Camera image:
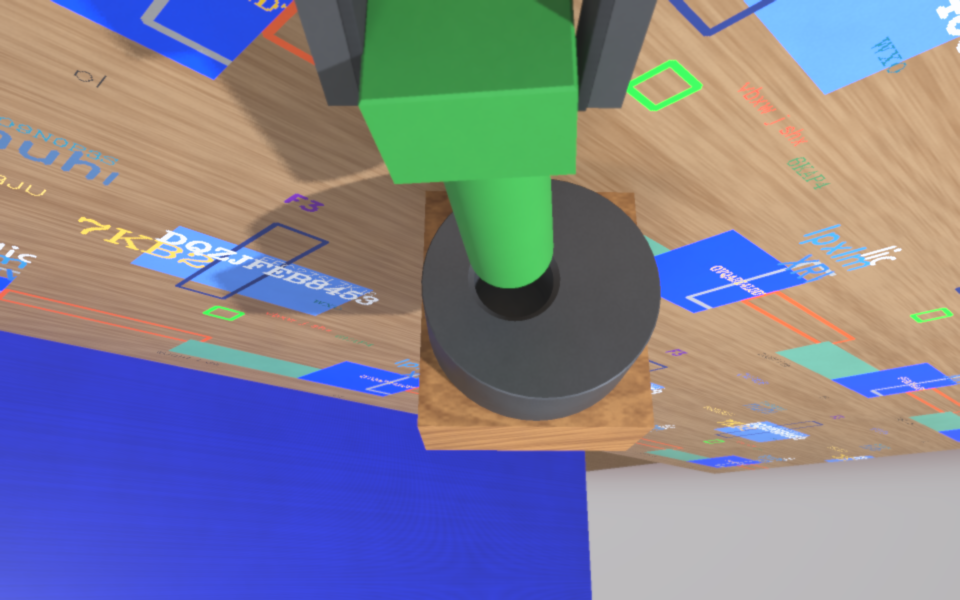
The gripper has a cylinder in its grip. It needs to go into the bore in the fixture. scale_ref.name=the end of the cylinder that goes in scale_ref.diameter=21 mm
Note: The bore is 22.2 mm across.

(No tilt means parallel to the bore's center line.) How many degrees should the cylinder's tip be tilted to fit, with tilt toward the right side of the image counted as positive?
-7°
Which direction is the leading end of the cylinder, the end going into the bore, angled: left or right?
right
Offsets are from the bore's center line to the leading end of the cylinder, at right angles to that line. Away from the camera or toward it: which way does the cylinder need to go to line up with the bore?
away
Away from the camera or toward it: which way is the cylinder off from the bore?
toward
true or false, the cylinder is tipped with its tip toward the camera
false
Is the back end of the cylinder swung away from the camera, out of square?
No
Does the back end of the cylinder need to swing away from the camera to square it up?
Yes
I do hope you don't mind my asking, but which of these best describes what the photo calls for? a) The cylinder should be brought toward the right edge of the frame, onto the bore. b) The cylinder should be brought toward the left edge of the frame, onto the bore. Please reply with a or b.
a
